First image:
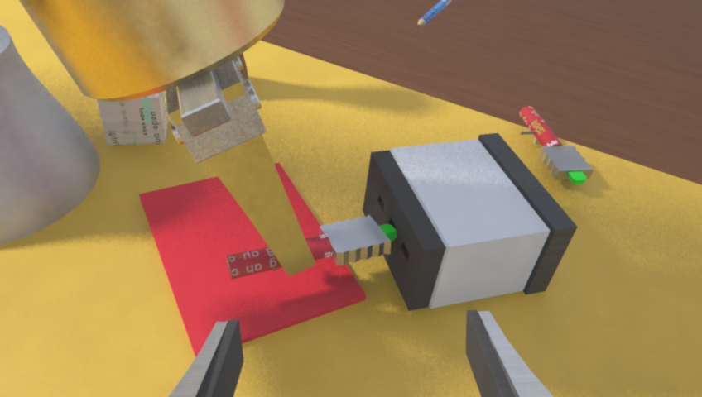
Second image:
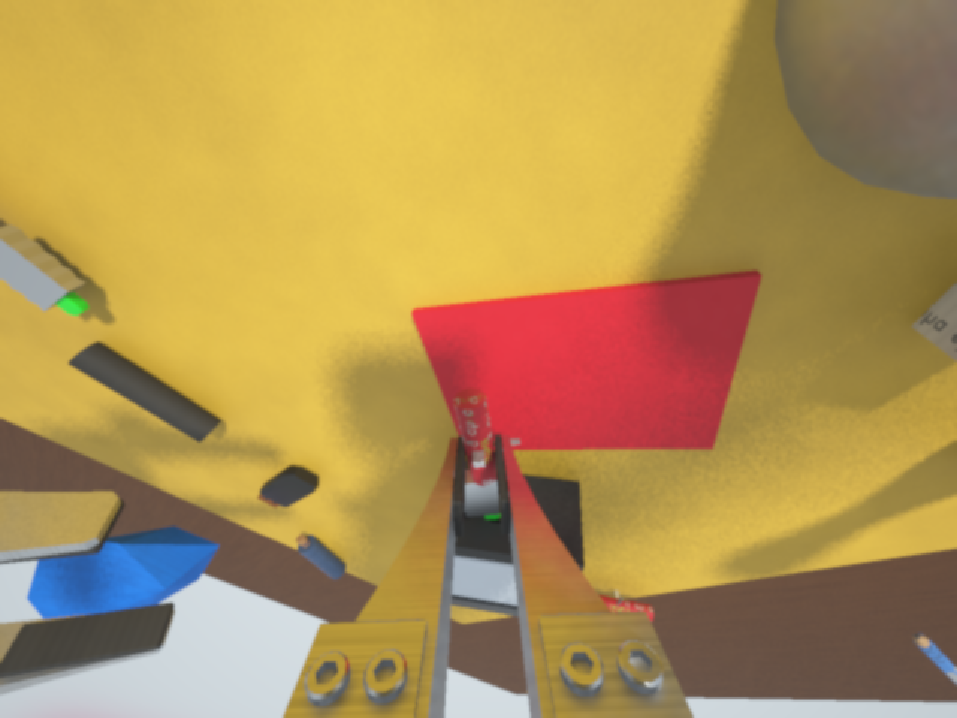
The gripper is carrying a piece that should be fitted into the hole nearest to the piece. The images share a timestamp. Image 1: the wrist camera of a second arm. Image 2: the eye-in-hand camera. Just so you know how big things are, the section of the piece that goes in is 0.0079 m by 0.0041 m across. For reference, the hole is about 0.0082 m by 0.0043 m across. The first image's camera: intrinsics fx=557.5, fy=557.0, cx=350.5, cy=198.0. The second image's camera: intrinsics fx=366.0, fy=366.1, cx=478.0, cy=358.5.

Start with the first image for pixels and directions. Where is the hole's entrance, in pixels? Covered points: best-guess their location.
[392, 225]
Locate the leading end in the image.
[393, 230]
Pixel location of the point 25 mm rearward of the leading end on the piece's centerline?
[336, 243]
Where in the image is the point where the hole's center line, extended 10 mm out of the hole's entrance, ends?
[369, 229]
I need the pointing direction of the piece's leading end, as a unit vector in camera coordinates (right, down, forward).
[0.92, -0.18, 0.34]
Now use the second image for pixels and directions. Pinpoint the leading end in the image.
[492, 515]
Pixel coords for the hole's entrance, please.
[498, 517]
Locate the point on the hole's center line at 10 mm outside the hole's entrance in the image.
[498, 505]
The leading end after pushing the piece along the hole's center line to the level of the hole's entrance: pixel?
[492, 515]
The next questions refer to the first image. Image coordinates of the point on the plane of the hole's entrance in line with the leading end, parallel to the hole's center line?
[394, 230]
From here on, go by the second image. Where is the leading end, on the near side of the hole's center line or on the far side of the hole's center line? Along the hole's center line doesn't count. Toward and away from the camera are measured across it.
far side
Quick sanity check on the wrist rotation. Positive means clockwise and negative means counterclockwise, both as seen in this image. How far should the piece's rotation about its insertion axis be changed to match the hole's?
10°
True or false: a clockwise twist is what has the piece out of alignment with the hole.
False
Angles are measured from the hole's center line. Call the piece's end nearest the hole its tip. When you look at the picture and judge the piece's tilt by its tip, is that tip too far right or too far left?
The tip is too far right.
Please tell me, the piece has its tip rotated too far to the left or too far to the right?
Too far to the right.
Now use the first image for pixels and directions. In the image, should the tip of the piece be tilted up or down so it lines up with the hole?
down
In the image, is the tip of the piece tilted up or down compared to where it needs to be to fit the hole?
up
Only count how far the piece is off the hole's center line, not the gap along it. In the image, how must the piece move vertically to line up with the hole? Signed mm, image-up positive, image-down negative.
+2.0 mm
